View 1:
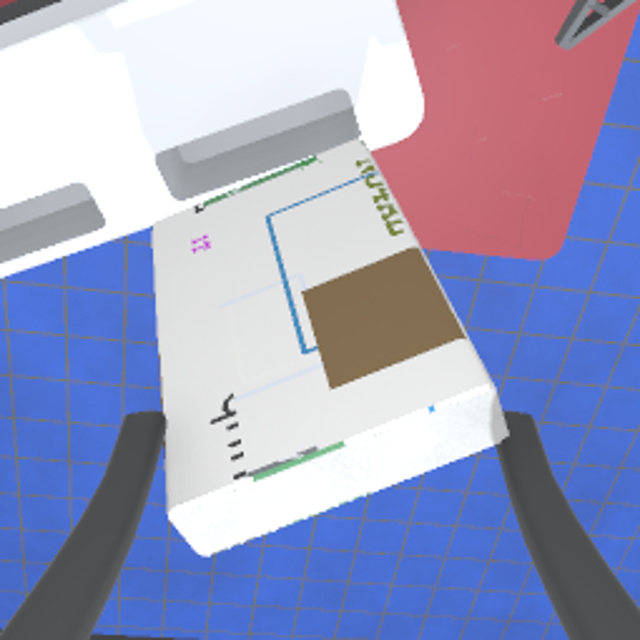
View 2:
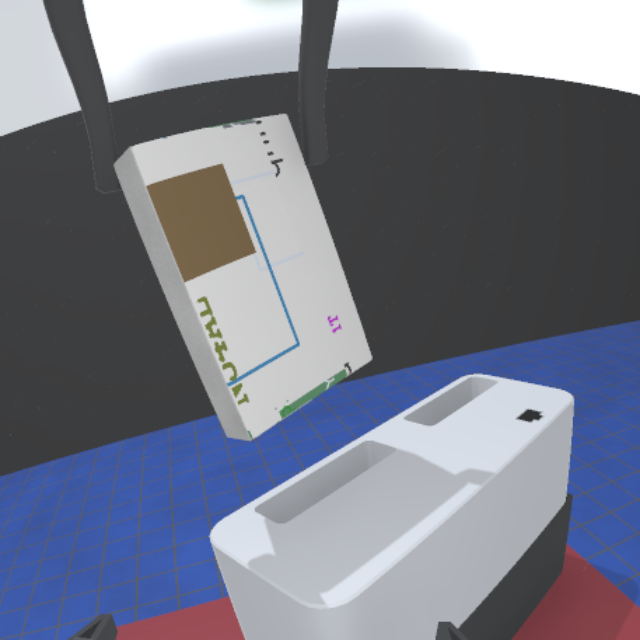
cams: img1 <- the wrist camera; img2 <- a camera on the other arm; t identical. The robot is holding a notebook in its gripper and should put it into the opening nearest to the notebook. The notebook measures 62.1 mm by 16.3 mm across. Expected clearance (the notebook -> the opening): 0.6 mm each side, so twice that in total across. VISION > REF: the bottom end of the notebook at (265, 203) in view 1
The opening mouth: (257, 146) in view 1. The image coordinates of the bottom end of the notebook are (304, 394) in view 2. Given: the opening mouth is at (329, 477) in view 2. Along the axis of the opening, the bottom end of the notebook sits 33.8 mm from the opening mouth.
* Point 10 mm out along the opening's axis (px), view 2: (325, 454)

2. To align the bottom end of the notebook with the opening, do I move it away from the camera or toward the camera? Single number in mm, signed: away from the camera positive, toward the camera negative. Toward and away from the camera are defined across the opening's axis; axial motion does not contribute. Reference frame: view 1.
-3

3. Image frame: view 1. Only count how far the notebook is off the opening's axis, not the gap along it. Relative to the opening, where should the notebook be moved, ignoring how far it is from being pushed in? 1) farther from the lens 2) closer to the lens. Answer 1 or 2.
2

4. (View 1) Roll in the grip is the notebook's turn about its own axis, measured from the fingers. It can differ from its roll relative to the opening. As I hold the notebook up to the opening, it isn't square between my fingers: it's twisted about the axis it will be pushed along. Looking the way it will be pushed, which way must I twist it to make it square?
Clockwise

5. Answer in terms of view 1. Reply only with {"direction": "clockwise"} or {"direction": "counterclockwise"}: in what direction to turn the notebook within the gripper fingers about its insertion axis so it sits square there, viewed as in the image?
{"direction": "clockwise"}
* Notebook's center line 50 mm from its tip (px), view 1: (296, 315)
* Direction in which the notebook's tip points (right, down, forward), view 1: [-0.20, -0.60, 0.78]
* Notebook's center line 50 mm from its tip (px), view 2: (253, 262)

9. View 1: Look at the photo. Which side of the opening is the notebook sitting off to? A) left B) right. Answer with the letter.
B

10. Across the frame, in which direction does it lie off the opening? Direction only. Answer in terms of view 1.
right
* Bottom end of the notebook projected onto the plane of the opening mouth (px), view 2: (319, 476)

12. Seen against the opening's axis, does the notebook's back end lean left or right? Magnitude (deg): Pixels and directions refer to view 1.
Right, 10°

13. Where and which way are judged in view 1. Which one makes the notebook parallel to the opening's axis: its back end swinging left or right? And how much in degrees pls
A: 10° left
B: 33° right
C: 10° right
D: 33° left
A
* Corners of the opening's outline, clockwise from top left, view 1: (151, 155), (346, 85), (364, 138), (175, 203)
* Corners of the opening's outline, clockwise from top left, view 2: (251, 509), (367, 439), (399, 448), (281, 525)
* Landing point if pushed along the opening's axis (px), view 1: (267, 156)

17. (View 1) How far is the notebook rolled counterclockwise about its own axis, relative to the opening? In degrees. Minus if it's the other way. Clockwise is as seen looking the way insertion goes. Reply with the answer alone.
0

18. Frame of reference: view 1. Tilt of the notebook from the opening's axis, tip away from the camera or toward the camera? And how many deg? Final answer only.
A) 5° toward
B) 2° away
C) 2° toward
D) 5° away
A

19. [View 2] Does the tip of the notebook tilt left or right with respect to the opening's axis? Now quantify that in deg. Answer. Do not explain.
Right, 10°

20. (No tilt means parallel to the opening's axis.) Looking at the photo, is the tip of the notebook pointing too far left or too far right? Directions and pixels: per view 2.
It's pointing too far right.
